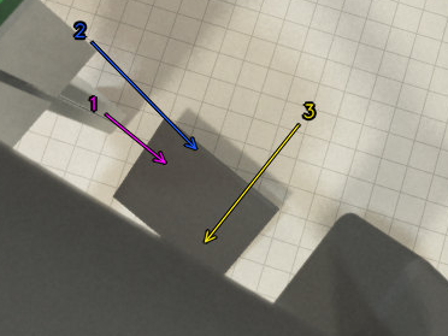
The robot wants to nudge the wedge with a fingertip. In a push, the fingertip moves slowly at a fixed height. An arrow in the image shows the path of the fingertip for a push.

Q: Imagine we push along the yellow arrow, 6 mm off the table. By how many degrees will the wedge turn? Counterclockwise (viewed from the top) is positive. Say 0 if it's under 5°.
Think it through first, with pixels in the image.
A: The push goes from [298, 125] to [205, 241].
In the image, it goes mostly down.
The center of mass is at [201, 192].
The push's line passes right of the center of mass.
Pushing down, right of the center of mass, turns it clockwise.
Answer: -33
